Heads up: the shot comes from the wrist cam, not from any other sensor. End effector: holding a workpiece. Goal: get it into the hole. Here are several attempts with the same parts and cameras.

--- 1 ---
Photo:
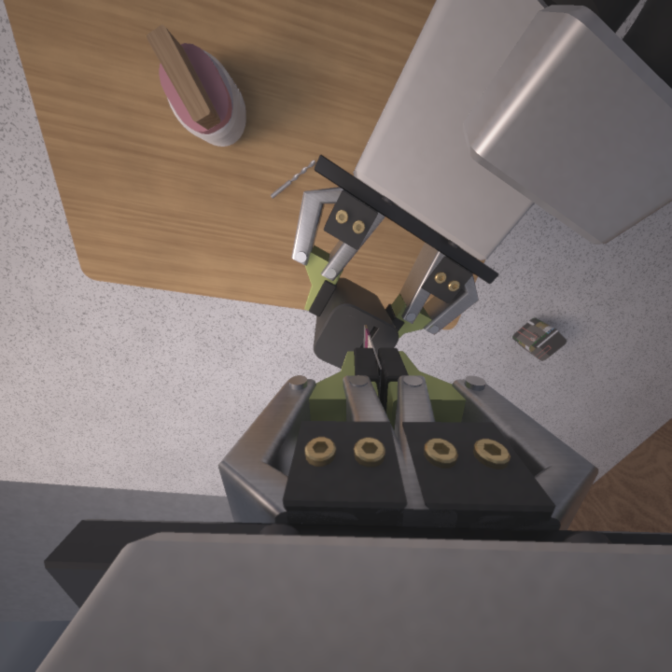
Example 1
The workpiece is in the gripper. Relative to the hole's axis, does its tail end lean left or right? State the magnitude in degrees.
1° right
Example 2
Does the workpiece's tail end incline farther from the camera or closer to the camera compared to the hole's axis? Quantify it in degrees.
1° farther
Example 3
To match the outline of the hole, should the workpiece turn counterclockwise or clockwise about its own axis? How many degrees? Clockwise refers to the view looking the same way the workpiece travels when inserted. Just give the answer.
30° clockwise

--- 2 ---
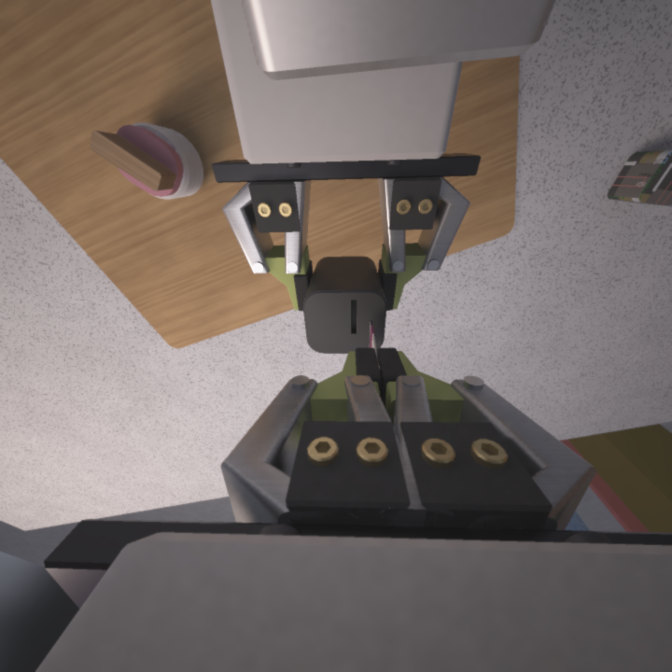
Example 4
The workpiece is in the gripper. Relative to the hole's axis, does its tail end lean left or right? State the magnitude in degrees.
0°
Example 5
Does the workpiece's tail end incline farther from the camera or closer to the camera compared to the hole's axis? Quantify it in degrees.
0°
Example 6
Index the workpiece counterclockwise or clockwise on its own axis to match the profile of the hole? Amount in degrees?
0°

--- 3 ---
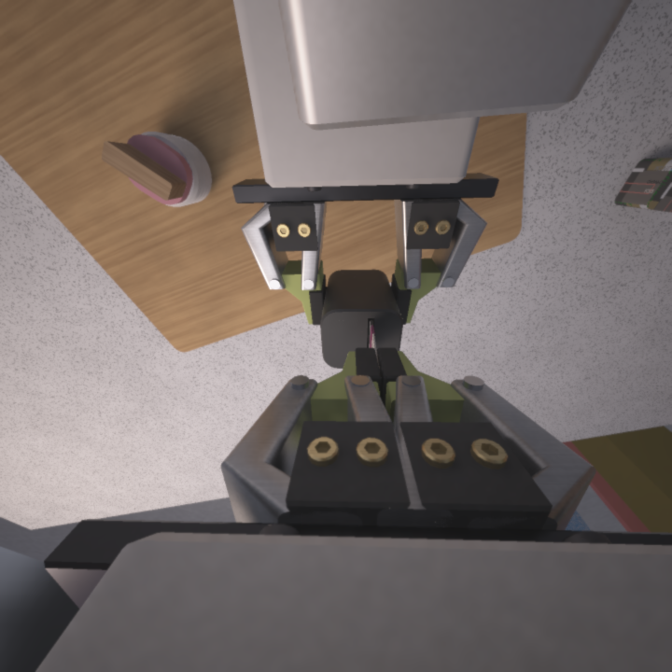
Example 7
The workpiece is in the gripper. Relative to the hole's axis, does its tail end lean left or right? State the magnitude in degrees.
0°
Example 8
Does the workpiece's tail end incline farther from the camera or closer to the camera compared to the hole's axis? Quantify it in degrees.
0°
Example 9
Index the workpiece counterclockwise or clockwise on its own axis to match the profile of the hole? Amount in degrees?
0°

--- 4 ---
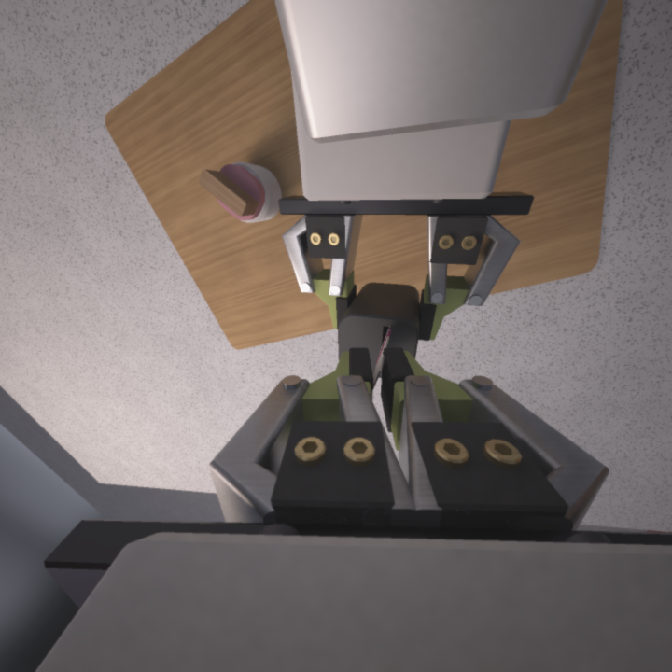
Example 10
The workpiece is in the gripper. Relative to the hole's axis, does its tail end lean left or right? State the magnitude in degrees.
0°
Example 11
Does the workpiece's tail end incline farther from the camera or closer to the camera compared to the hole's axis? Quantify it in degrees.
0°
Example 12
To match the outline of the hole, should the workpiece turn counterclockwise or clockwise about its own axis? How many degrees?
14° counterclockwise

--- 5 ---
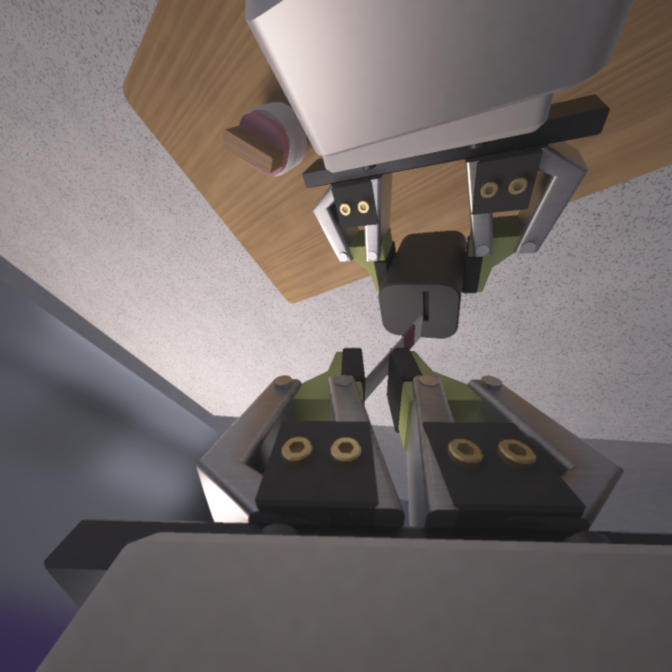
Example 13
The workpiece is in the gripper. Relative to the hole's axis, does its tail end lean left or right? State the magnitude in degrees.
24° left
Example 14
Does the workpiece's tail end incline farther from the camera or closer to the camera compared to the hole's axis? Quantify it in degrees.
18° farther
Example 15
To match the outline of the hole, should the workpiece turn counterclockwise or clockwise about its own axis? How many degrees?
10° counterclockwise

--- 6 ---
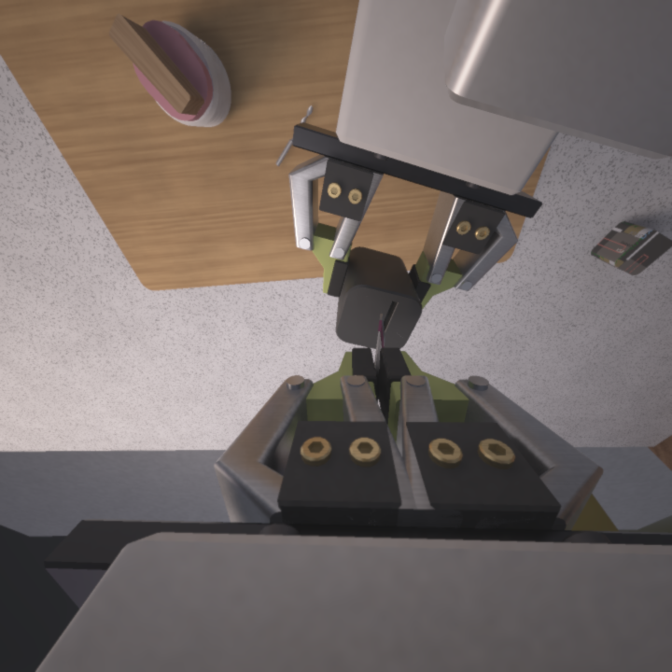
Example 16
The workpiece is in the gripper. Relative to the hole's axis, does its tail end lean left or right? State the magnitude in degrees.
11° left
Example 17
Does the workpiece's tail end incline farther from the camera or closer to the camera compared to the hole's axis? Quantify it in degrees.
7° farther
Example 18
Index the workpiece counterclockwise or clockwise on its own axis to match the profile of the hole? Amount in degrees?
24° clockwise

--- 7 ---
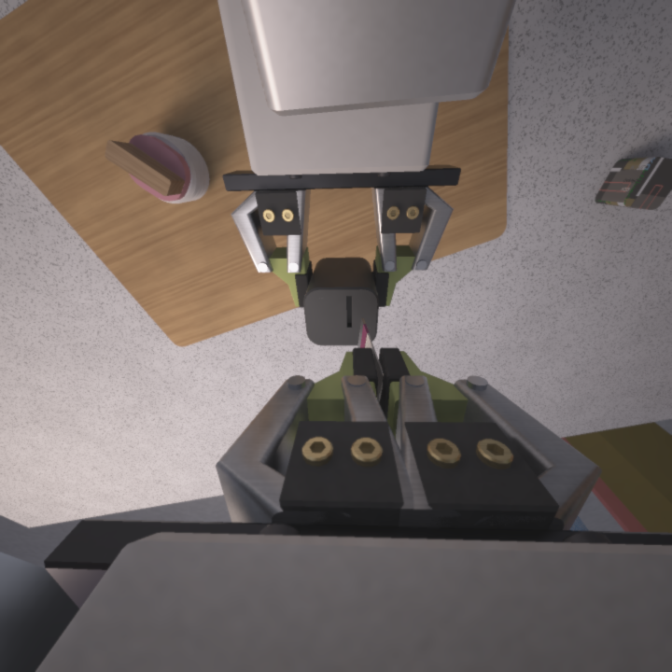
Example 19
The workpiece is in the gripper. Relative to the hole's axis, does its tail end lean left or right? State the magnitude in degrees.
9° right
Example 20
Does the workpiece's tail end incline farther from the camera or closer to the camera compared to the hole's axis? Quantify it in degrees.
5° farther
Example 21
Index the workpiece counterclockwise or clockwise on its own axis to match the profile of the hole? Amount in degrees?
5° counterclockwise

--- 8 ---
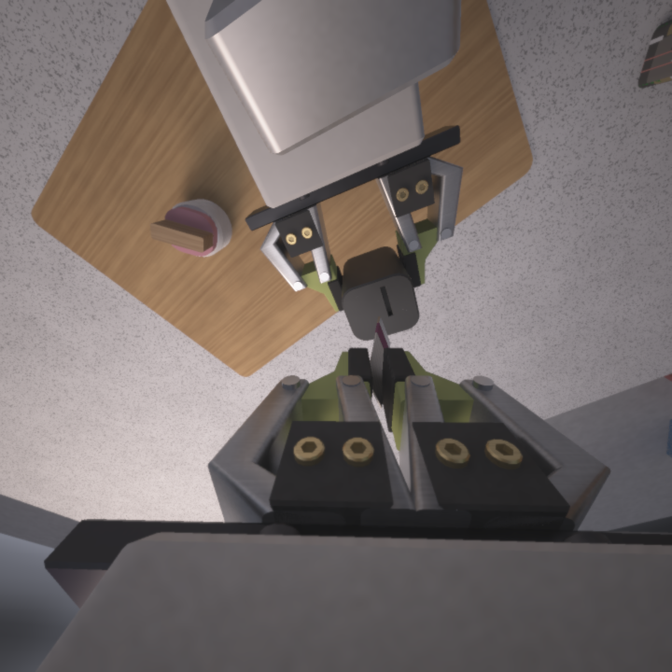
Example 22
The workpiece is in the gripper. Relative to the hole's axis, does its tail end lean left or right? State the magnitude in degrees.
13° left
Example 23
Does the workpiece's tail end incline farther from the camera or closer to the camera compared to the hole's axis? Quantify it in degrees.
4° farther
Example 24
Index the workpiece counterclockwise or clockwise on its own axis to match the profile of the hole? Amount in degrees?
2° clockwise
